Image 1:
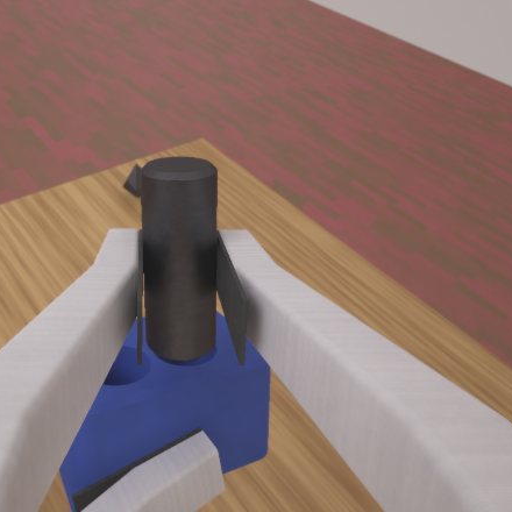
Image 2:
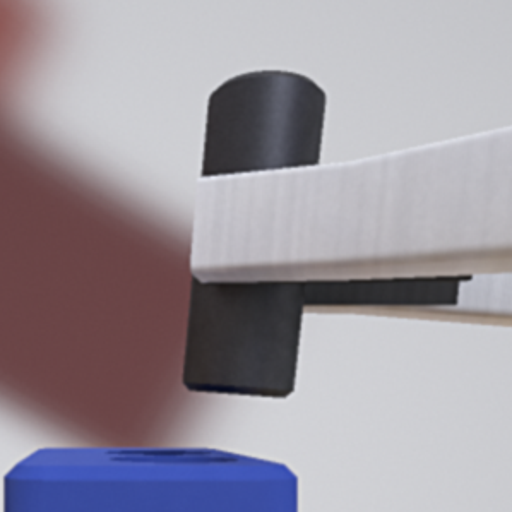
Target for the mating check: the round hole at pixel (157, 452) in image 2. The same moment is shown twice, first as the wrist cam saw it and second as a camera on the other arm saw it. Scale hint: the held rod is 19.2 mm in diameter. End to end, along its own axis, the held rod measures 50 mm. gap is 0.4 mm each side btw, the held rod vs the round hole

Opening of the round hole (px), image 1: (184, 347)
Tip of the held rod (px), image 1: (180, 341)
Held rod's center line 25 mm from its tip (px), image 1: (179, 258)
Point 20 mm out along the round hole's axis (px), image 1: (184, 286)
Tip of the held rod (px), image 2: (236, 394)
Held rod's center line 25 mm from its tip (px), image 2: (251, 248)
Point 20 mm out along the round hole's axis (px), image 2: (158, 344)
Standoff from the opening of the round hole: 10.5 mm
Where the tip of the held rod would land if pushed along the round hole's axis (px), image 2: (235, 454)
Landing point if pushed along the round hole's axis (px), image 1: (180, 376)

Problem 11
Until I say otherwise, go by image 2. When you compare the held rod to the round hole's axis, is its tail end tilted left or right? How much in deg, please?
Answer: Right, 5°

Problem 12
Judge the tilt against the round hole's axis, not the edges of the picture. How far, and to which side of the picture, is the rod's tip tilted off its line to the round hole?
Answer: 5° to the left

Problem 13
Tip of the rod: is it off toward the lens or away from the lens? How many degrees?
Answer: Away from the lens, 2°

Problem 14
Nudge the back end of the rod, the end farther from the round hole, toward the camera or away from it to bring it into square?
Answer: Away from it

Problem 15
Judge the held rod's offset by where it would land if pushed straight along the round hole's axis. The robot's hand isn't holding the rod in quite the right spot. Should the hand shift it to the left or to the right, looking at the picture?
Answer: It should shift it to the left.

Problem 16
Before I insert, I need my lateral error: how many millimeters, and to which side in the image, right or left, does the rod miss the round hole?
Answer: 13.9 mm, right

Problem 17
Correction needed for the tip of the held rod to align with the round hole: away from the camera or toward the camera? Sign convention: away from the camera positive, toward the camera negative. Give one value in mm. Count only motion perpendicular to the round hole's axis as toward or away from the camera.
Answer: +5.8
